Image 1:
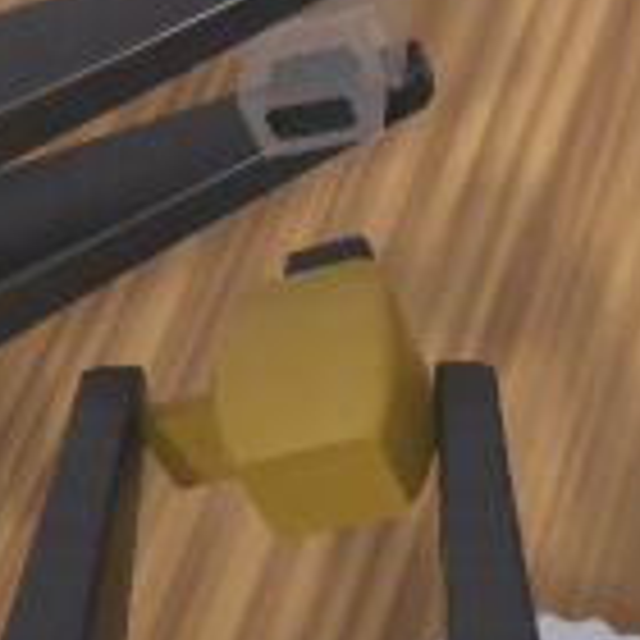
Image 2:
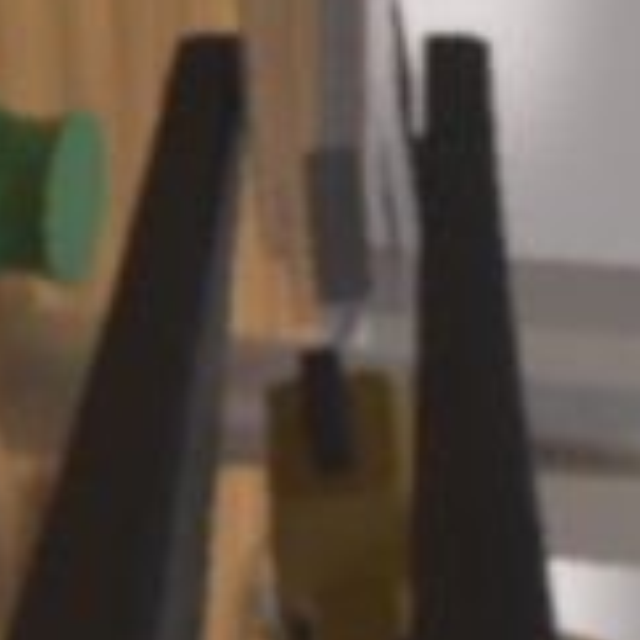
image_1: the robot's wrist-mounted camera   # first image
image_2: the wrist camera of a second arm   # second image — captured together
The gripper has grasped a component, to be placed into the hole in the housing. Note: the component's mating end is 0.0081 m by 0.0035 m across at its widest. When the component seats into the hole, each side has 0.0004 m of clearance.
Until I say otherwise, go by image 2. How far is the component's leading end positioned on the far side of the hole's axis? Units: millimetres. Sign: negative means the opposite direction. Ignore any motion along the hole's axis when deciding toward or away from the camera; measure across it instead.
+2

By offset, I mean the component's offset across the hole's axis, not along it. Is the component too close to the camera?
No.

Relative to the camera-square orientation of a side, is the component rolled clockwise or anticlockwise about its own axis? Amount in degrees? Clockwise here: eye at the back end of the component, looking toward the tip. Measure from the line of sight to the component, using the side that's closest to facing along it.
Anticlockwise, 9 degrees

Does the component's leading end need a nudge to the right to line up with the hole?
Yes

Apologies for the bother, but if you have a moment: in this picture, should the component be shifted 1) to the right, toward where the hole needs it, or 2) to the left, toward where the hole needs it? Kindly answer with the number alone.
1

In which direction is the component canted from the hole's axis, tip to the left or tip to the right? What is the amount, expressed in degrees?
Left, 5 degrees

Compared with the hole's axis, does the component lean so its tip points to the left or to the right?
Left

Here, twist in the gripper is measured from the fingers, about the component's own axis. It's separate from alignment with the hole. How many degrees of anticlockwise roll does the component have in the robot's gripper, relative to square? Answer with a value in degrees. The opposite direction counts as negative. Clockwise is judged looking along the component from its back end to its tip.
+18

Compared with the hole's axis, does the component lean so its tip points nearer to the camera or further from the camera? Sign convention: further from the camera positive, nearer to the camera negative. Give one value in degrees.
-5

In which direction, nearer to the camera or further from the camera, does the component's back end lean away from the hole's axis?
Further
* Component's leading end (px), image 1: (330, 256)
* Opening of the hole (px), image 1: (311, 119)
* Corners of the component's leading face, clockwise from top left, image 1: (285, 253), (363, 233), (374, 259), (298, 278)
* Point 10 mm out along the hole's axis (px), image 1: (303, 191)
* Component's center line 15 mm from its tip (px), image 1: (327, 371)
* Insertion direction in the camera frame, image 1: [0.03, -0.80, 0.60]
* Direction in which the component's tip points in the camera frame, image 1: [-0.02, -0.73, 0.69]
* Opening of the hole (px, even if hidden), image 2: (339, 259)
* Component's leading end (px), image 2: (320, 383)
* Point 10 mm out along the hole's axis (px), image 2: (346, 347)
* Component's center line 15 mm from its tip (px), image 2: (345, 481)
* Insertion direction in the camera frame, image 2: [-0.02, -0.78, -0.63]
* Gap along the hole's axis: 17 mm
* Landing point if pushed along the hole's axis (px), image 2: (306, 241)
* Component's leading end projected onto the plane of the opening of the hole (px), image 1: (340, 131)
